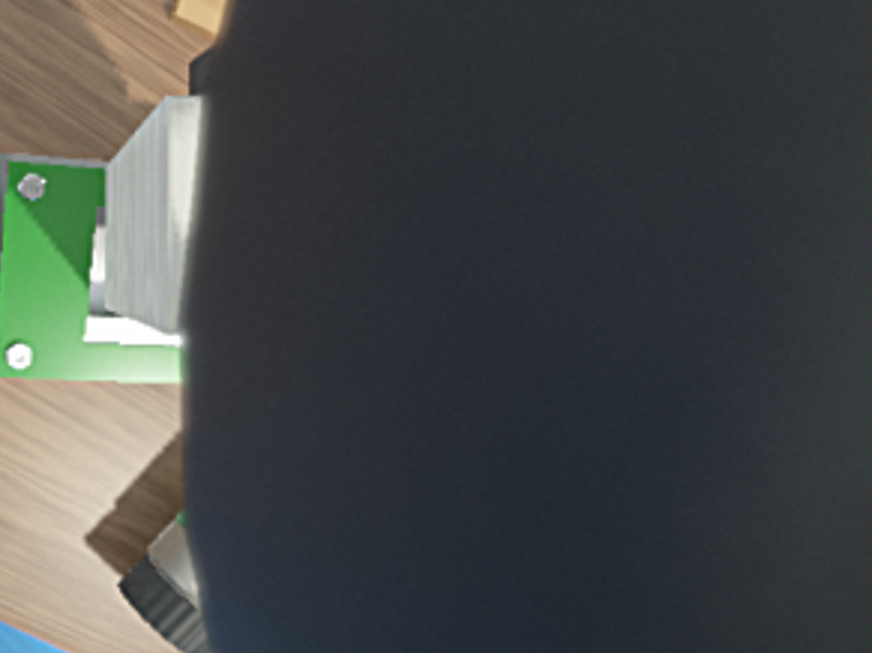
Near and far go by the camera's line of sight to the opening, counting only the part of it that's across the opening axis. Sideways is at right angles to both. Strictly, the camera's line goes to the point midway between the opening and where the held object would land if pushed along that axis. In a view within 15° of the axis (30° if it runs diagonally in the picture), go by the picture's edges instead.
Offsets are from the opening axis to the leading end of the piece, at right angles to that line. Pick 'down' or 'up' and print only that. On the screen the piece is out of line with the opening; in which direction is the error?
up
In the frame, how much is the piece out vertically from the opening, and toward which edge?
10.1 mm, toward the top edge
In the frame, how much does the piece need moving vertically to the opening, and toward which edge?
10.1 mm, toward the bottom edge
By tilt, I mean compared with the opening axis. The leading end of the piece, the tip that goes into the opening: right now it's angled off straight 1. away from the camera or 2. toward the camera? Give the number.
1
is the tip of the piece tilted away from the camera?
yes
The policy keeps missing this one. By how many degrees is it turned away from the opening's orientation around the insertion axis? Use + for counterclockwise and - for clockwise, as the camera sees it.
3°
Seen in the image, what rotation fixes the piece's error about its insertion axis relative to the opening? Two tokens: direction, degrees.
clockwise 3
